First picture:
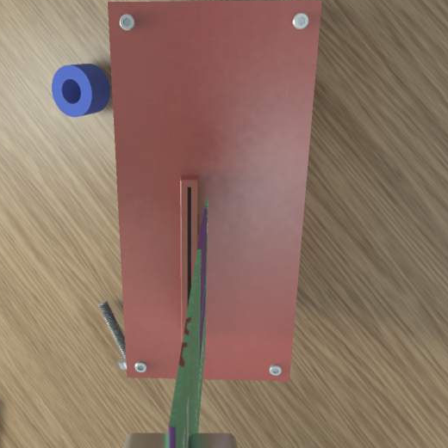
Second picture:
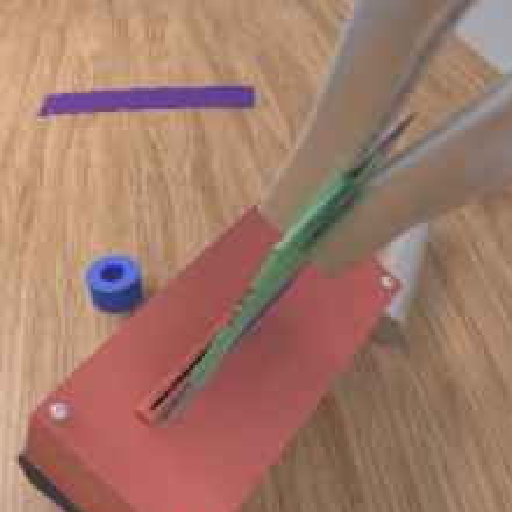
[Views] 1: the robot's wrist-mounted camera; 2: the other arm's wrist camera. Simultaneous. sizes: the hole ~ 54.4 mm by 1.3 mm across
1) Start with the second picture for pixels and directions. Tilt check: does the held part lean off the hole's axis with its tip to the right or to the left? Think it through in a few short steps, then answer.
Tip at (219, 364)
50 mm back along its center line: (284, 273)
If it were straight, that would be at (296, 282)
The difference has a component of 11.4 px to the left
At about 4.18 px/mm, that's 11.4 / 4.18 = 2.7 mm
Its rear end leans asin(2.7 / 50) = 3° that way, so its tip points to the right
So: Right
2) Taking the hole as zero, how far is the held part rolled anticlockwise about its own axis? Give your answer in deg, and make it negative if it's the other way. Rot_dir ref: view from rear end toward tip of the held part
0
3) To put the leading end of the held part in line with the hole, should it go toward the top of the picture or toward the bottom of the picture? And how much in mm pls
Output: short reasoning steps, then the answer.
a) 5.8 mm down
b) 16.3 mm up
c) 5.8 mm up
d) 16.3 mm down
Tip at (219, 364), hole at (210, 347)
Gap along the axis ≈ 1.7 mm
Pushed straight in, it lands at (217, 366)
Its miss has a component of 18.6 px toward the bottom of the picture
Scale that way ≈ 3.18 px/mm
Offset = 18.6 / 3.18 = 5.8 mm
So: c
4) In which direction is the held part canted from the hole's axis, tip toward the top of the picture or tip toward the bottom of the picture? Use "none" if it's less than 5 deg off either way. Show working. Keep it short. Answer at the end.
Tip at (219, 364)
50 mm back along its center line: (284, 273)
If it were straight, that would be at (296, 282)
The difference has a component of 7.8 px toward the top of the picture
At about 3.99 px/mm, that's 7.8 / 3.99 = 2.0 mm
Its rear end leans asin(2.0 / 50) = 2° that way, so its tip points toward the bottom of the picture
So: none
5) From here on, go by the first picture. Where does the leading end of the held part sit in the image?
(205, 278)
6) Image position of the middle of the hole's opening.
(189, 266)
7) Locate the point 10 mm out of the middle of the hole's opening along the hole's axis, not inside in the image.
(188, 282)
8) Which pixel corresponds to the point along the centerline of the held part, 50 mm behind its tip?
(192, 391)
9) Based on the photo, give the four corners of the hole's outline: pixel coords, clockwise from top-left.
(187, 190), (191, 190), (191, 335), (187, 334)
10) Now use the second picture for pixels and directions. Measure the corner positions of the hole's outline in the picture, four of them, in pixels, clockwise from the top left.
(258, 293), (261, 296), (154, 409), (151, 405)
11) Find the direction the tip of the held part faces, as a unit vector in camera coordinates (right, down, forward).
[-0.24, 0.38, 0.89]
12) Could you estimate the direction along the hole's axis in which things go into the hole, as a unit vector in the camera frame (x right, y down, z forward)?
[-0.29, 0.34, 0.89]
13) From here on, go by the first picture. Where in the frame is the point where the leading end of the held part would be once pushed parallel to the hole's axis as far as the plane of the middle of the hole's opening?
(205, 275)
